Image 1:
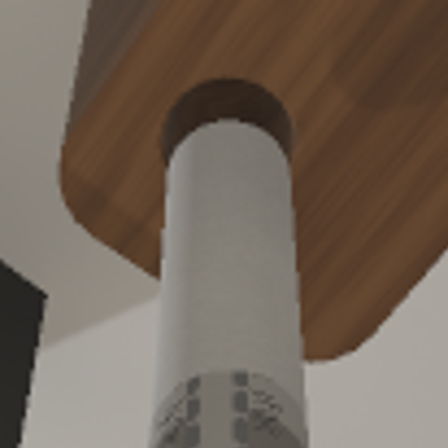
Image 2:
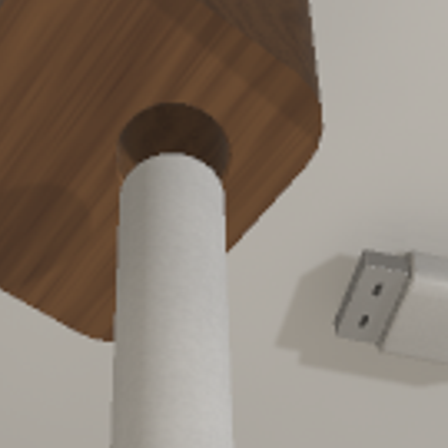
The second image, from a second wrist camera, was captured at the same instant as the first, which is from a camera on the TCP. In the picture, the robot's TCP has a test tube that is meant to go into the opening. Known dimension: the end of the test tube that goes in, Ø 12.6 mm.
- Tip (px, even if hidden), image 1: [228, 175]
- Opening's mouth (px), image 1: [228, 143]
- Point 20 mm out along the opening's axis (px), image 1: [228, 224]
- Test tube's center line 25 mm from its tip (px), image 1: [229, 287]
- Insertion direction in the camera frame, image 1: [0.00, -0.58, 0.81]
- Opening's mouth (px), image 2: [171, 157]
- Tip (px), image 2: [171, 195]
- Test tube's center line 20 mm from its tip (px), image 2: [171, 302]
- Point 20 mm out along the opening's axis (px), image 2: [171, 257]
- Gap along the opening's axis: 8.2 mm
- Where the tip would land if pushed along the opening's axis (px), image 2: [171, 156]
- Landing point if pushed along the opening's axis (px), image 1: [228, 144]

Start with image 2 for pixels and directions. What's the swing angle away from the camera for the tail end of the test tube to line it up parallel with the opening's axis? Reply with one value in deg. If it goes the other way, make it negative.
0

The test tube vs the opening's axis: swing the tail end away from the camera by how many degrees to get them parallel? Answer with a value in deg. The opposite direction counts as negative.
0
